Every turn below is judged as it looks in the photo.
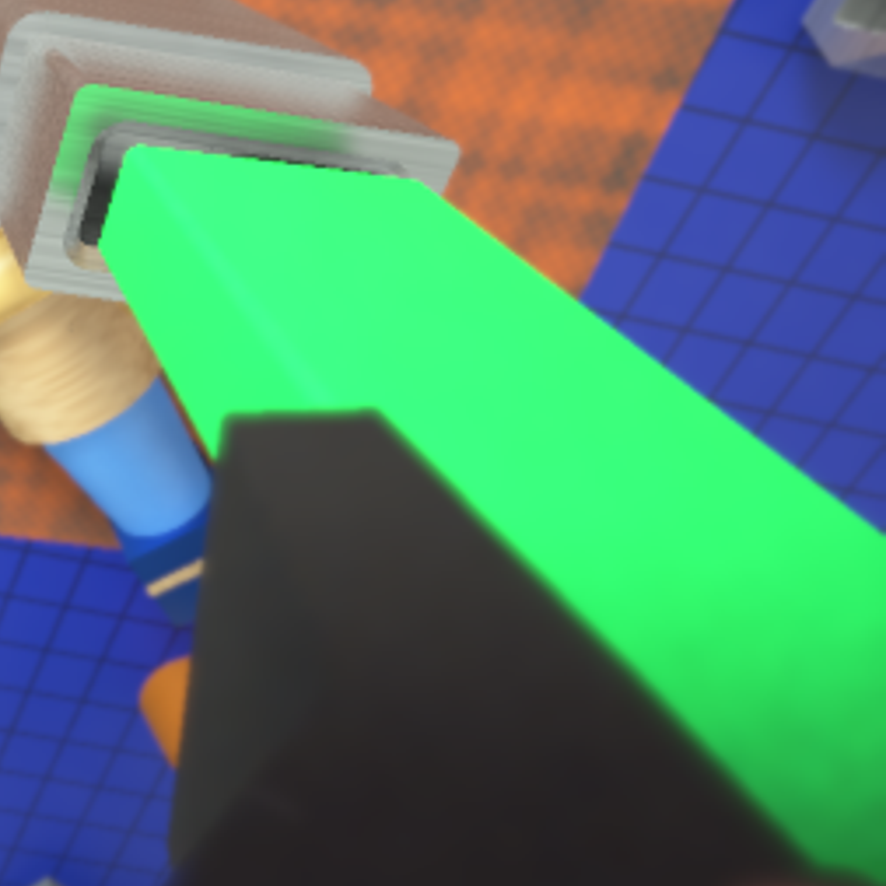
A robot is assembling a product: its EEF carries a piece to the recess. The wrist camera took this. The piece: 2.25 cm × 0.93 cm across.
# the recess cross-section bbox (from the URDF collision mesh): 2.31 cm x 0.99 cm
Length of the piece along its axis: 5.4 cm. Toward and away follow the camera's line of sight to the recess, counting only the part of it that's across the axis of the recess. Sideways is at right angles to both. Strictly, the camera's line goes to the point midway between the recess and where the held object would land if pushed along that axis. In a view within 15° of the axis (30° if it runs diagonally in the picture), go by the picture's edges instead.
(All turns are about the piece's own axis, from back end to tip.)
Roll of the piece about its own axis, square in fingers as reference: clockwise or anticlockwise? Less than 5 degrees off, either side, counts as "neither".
Clockwise
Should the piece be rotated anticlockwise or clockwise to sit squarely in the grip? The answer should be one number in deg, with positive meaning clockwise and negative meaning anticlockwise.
-10
